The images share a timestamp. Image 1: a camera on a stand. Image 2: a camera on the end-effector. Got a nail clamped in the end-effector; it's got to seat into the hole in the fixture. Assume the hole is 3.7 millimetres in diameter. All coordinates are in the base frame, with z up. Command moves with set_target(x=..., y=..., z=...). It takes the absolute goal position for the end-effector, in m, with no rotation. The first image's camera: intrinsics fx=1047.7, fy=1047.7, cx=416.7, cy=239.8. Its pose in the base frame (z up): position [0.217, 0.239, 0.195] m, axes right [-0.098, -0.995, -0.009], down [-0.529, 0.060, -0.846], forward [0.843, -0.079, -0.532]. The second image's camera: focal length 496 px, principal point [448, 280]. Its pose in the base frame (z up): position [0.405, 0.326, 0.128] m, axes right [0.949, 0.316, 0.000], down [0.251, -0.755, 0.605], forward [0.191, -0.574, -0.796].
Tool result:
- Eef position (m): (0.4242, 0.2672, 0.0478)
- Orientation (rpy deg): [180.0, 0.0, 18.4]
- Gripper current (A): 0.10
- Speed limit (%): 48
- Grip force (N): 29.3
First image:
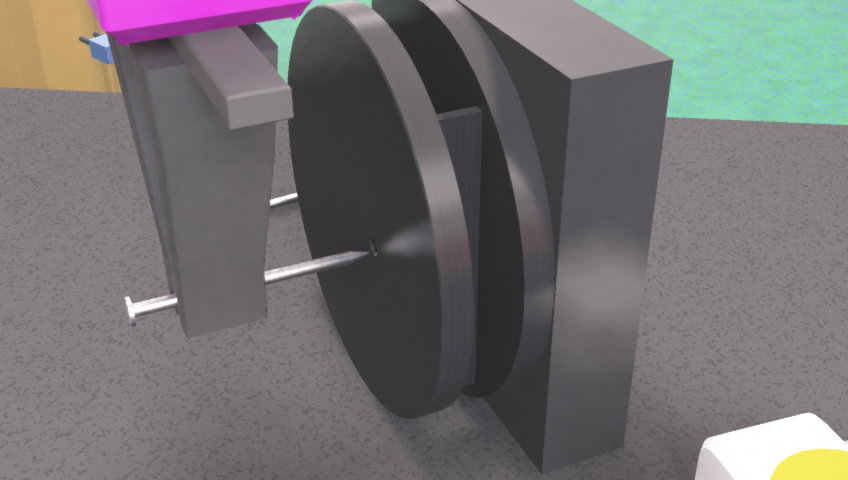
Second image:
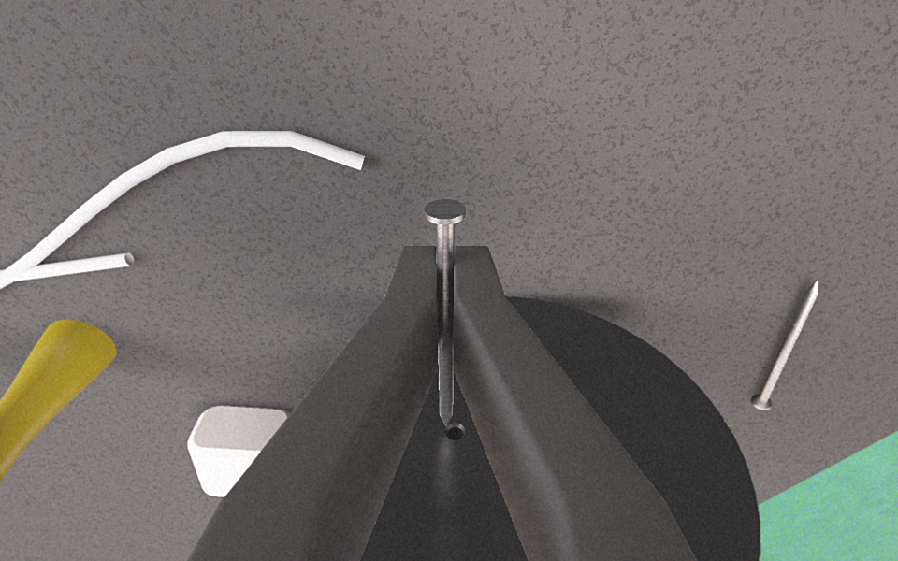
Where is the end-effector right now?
(0.4242, 0.2672, 0.0478)
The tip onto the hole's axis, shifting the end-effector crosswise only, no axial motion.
set_target(x=0.4263, y=0.2679, z=0.0479)
